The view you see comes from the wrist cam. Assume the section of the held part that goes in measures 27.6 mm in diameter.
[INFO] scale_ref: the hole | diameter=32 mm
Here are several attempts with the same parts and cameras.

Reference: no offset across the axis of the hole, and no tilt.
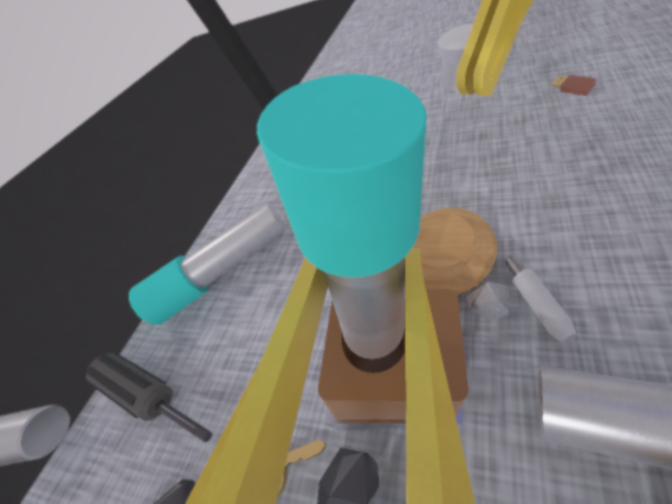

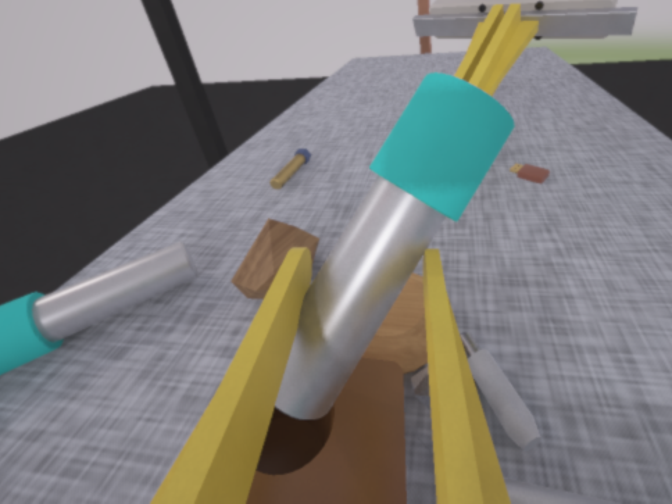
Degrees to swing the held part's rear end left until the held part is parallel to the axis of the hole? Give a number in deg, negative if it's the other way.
24
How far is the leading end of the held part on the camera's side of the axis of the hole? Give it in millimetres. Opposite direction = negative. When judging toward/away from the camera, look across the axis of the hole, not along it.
-4
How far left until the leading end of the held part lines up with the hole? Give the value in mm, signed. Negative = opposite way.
1
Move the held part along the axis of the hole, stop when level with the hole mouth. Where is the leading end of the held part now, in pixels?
(293, 401)

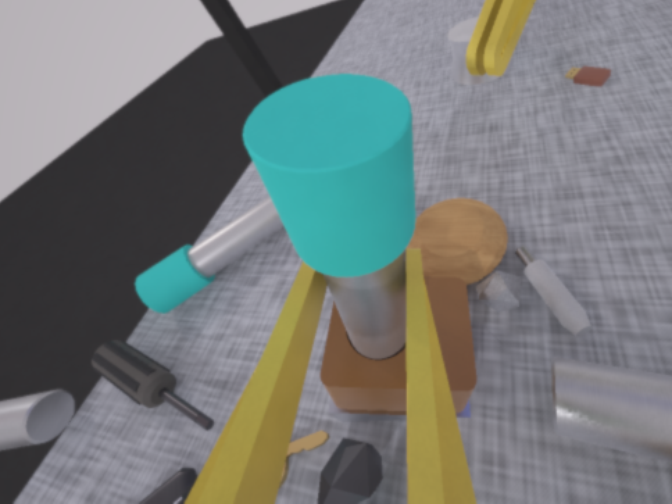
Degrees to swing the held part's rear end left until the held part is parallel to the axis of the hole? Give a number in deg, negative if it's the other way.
-2
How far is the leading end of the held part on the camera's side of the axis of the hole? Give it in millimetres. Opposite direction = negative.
2
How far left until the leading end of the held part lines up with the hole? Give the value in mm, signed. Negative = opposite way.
-1
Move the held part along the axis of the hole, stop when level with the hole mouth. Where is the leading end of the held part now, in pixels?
(379, 327)

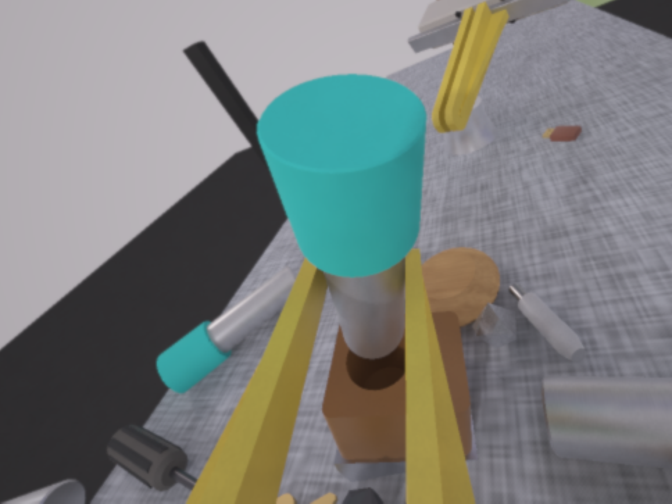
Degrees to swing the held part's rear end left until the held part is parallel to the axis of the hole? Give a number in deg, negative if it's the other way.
2
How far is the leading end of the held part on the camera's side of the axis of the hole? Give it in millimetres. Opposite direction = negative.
2
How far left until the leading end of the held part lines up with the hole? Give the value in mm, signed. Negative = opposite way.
1
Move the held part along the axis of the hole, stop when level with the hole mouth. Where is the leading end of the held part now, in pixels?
(382, 358)

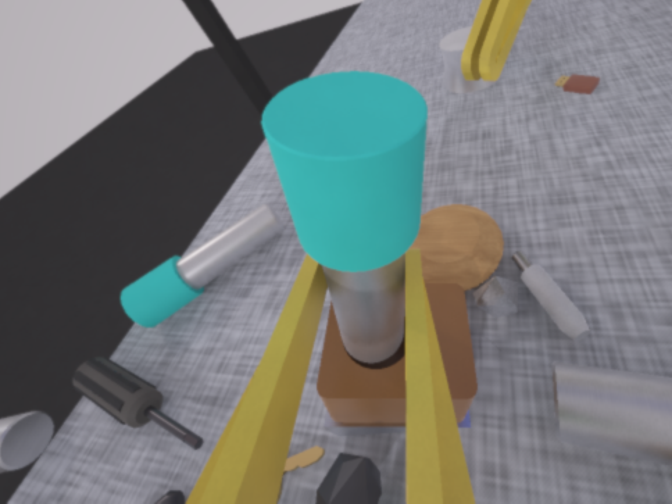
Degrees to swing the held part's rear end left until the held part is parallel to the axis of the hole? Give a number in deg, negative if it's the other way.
0
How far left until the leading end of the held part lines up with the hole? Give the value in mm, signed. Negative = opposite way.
-2
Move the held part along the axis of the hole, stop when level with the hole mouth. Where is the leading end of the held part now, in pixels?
(373, 330)

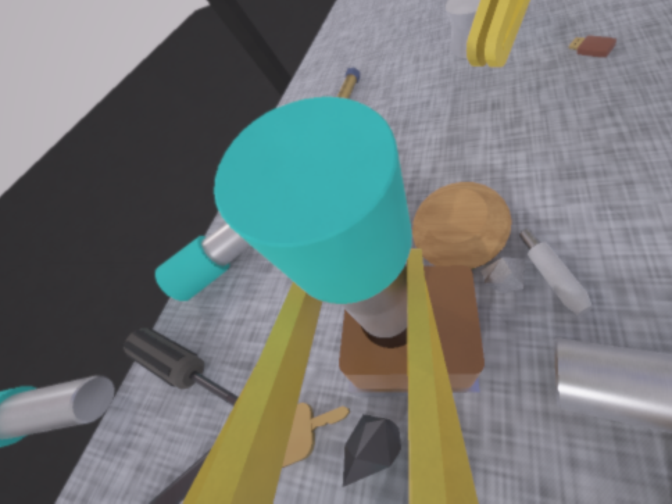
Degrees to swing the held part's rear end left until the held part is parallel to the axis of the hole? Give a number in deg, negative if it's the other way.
-4
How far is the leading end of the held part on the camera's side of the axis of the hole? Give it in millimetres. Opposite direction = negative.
-1
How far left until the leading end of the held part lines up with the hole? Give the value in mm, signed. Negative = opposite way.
-2
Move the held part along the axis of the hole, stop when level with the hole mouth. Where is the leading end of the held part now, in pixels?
(387, 310)

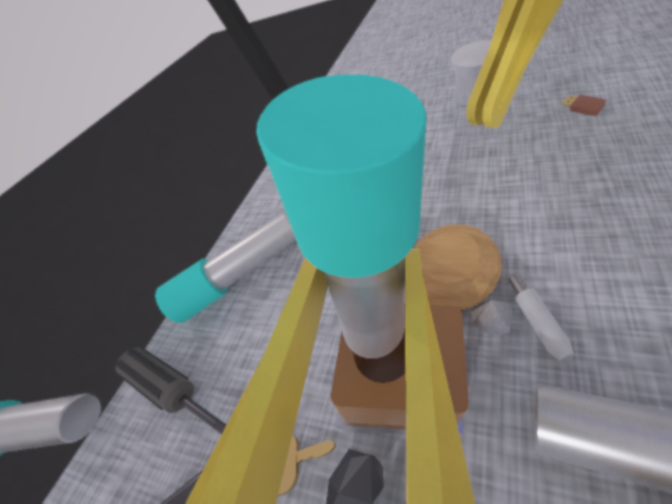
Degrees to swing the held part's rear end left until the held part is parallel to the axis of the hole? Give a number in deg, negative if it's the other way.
0
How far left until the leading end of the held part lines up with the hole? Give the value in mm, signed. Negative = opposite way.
-4
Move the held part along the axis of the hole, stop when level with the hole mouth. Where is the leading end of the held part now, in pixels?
(377, 348)

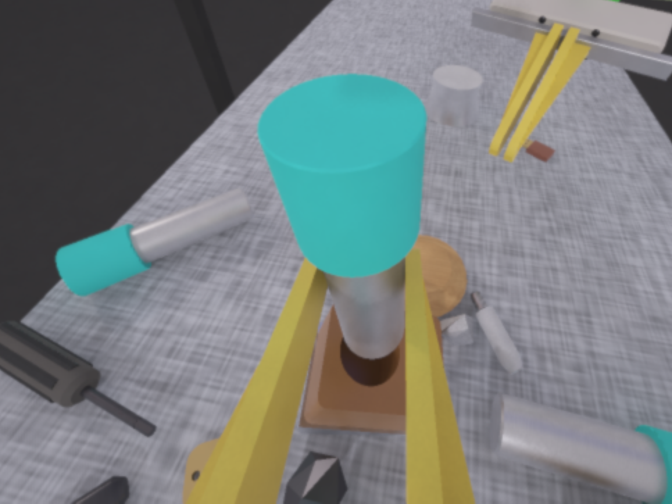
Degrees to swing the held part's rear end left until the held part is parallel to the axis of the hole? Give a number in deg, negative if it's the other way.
-20
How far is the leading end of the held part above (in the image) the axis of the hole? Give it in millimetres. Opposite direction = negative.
0
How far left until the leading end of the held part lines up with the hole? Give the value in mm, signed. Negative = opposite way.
-7
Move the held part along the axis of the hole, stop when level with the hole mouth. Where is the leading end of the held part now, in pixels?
(356, 347)
